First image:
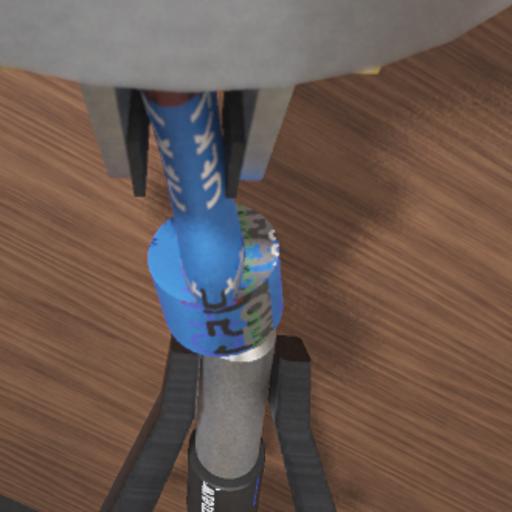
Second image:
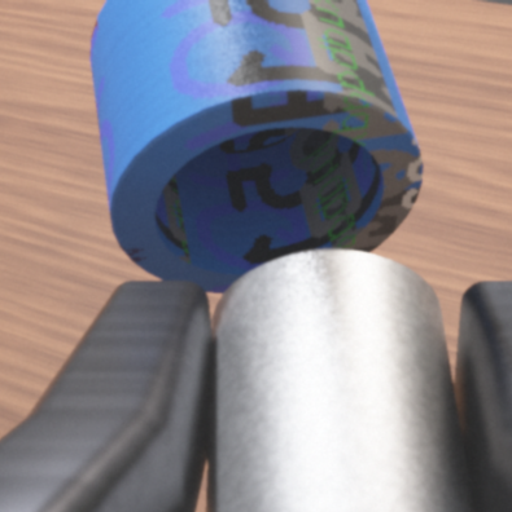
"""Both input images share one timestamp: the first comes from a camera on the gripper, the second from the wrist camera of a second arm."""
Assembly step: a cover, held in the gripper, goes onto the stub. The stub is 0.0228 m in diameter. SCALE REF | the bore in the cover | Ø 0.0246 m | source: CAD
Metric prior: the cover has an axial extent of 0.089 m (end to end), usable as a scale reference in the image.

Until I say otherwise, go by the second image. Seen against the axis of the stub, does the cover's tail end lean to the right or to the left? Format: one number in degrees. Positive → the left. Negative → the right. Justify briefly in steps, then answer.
Leading end at (272, 209)
20 mm back along its center line: (239, 75)
If it were straight, that would be at (269, 88)
The difference has a component of 28.4 px to the left
At about 8.44 px/mm, that's 28.4 / 8.44 = 3.4 mm
Its tail end leans asin(3.4 / 20) = 10° that way, so its leading end points to the right
Answer: 10
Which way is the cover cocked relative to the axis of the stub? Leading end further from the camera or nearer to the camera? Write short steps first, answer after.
Leading end at (272, 209)
20 mm back along its center line: (239, 75)
If it were straight, that would be at (269, 88)
The difference has a component of 16.6 px nearer to the camera
At about 6.95 px/mm, that's 16.6 / 6.95 = 2.4 mm
Its tail end leans asin(2.4 / 20) = 7° that way, so its leading end points further from the camera
Answer: further
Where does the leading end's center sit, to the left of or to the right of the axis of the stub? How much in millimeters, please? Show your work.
Leading end at (272, 209), stub at (326, 310)
Gap along the axis ≈ 11.9 mm
Pushed straight on, it lands at (273, 296)
Its miss has a component of 52.0 px to the left
Scale that way ≈ 10.04 px/mm
Offset = 52.0 / 10.04 = 5.2 mm
Answer: 5.2 mm left
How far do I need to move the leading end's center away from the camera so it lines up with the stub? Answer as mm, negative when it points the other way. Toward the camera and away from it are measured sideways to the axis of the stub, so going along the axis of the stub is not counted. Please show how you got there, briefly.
The second image: leading end at (272, 209), stub at (326, 310)
The first image: leading end at (222, 302), stub at (238, 324)
Let g be the gap along the axis, d the offset away from the second image's camera, and s the offset to the right in the second image
s ≈ -5.2 mm
In the second image it looks 11.2 mm out along the axis: 0.8 g - 0.6 d - 0.02 s = 11.2
In the first image it looks 5.3 mm out along the axis: 0.65 g + 0.75 d + 0.1 s = 5.3
Solving: g = 11.9 mm, d = -2.6 mm
Answer: 2.6
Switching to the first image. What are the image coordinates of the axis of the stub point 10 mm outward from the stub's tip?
(240, 300)
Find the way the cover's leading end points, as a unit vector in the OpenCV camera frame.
[0.17, 0.78, 0.61]
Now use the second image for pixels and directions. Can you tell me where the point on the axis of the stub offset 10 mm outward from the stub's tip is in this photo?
(321, 236)
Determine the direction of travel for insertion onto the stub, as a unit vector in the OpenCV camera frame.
[0.06, 0.81, -0.58]
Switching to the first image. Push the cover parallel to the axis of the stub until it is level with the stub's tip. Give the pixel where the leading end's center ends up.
(220, 330)
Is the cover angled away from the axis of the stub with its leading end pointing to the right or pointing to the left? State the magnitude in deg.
9° right
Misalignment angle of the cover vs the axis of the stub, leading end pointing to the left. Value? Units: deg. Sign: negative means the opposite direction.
-9
